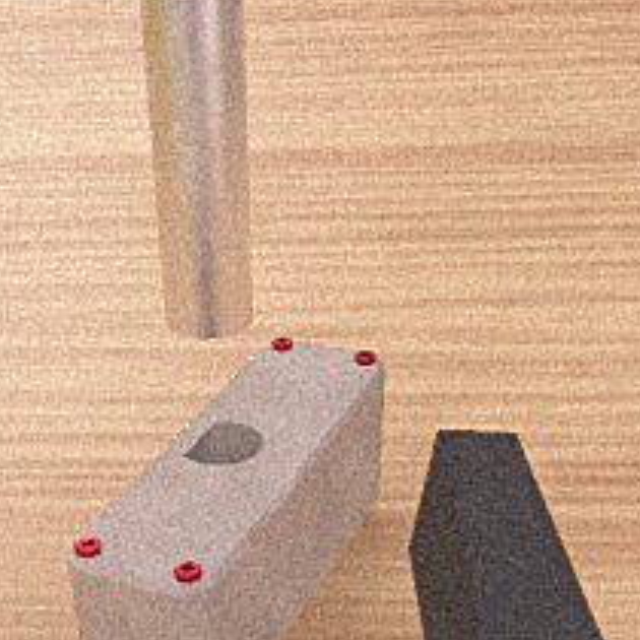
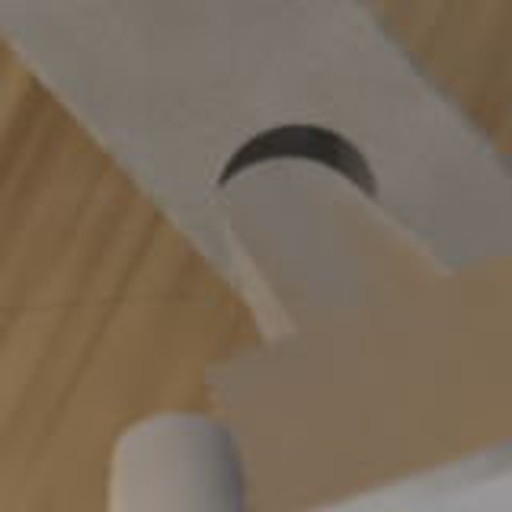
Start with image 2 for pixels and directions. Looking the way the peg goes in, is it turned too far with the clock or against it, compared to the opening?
With it

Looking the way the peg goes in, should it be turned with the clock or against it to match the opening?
Against it

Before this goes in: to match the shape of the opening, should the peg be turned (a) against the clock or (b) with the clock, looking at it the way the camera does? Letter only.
a

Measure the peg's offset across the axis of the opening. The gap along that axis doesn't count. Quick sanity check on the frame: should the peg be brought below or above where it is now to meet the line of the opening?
Below

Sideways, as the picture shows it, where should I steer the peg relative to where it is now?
Further right

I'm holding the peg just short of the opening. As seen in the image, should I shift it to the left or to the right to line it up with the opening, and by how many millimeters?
To the right, 5.4 mm
